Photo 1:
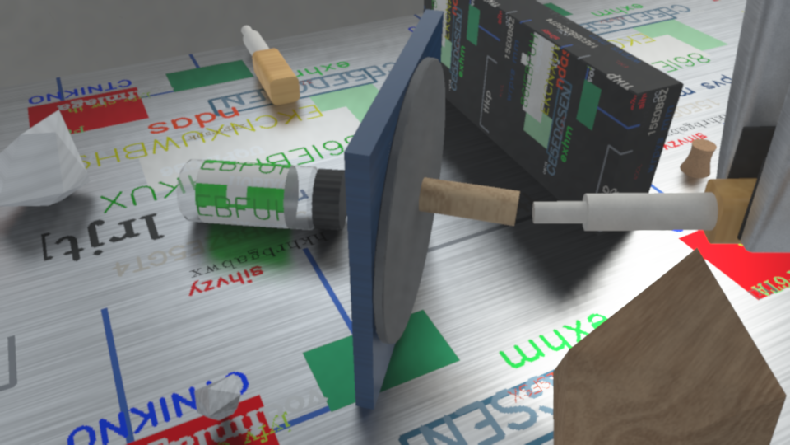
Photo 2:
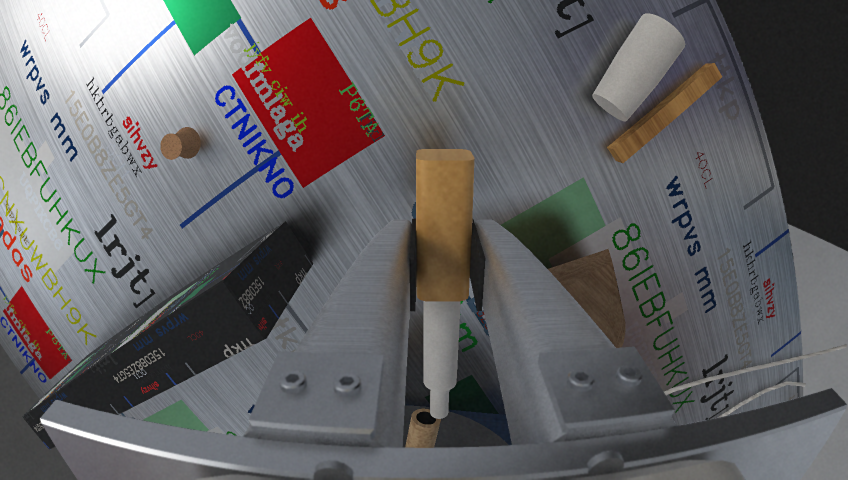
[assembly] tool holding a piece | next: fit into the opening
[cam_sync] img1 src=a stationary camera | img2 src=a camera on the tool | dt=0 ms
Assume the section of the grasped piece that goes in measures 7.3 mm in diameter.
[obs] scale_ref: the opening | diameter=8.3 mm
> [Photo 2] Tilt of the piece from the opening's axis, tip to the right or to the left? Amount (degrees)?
Right, 8 degrees

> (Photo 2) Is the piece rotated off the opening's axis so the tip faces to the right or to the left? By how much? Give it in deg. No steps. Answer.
Right, 8 degrees

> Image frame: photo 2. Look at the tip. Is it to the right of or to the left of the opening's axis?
Right

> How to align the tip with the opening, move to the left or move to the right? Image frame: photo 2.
Left

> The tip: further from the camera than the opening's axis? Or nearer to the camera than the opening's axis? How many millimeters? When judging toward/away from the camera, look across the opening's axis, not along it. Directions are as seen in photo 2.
Nearer, 1.8 mm

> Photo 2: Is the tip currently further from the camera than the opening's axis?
No

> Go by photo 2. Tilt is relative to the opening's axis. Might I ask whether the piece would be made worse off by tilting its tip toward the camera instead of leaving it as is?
No

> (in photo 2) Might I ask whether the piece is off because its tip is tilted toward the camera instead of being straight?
No
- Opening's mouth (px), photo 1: [517, 208]
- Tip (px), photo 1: [533, 212]
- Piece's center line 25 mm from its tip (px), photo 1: [609, 212]
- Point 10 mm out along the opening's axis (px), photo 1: [546, 213]
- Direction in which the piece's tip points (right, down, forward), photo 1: [-0.99, 0.00, 0.11]
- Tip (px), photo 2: [439, 412]
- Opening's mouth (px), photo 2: [426, 418]
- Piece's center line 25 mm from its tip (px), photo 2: [440, 364]
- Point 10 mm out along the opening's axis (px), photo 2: [430, 399]
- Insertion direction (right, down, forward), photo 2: [-0.16, 0.94, 0.30]
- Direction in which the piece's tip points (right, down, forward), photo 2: [0.00, 0.93, 0.38]
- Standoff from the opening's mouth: 5.7 mm
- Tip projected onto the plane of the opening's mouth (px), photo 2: [436, 423]
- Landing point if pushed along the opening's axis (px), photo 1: [516, 210]
